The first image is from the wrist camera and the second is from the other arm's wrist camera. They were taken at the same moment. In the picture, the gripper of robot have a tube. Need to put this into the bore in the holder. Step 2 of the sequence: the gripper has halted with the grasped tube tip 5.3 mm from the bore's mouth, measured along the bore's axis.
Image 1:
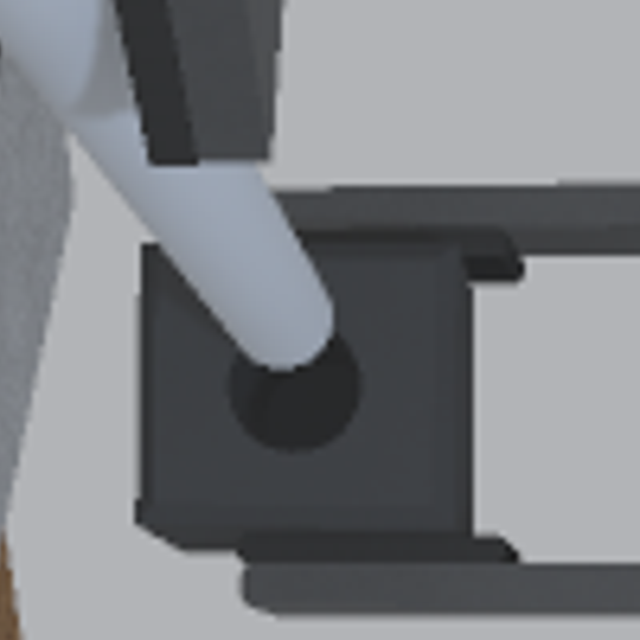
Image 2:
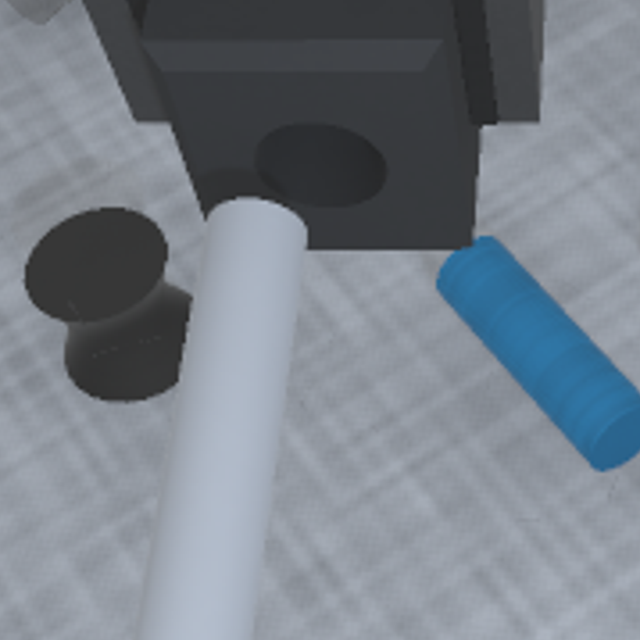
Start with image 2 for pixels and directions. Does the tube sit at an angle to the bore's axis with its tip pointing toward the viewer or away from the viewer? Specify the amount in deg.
0.4° away
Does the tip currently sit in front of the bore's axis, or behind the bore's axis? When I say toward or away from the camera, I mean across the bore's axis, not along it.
Behind
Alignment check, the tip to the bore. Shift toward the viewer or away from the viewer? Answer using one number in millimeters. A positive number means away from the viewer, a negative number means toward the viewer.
-1
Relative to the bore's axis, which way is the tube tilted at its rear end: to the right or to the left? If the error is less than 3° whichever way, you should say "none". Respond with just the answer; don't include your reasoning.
none
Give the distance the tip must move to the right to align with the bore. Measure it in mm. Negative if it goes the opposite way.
4
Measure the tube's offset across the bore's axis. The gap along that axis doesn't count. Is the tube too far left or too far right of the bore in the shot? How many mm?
Left, 4 mm
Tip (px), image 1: x=282, y=317
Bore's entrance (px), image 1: x=294, y=385
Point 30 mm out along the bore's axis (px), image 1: x=237, y=315
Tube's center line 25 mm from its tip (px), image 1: x=236, y=248
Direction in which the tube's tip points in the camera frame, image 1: [0.06, 0.04, 1.00]
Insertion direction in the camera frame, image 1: [0.07, 0.04, 1.00]
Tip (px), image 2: x=257, y=230
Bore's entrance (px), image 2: x=320, y=166
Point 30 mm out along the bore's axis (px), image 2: x=270, y=548
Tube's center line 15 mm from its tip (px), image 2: x=228, y=415
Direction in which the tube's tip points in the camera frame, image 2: [0.04, -0.86, 0.50]
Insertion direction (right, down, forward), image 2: [0.04, -0.87, 0.50]
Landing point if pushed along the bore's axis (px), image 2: x=266, y=169
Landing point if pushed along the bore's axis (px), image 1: x=291, y=330
